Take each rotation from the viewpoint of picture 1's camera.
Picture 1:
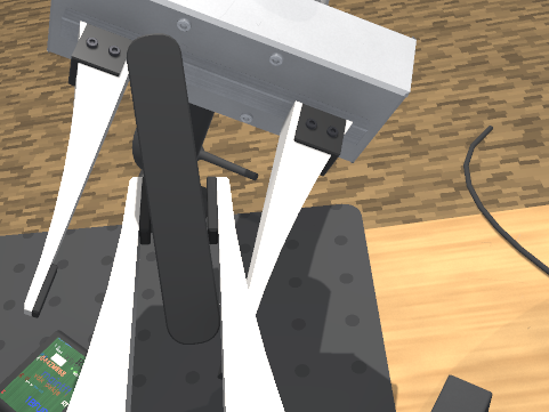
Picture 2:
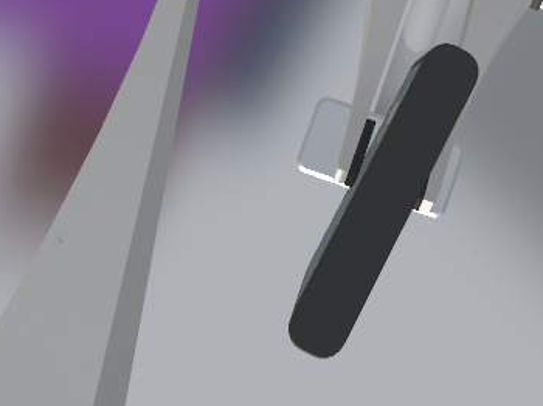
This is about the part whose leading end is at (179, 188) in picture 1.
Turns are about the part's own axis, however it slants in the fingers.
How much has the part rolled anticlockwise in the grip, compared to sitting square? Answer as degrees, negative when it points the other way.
+8
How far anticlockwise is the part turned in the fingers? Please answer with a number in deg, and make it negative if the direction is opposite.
+8
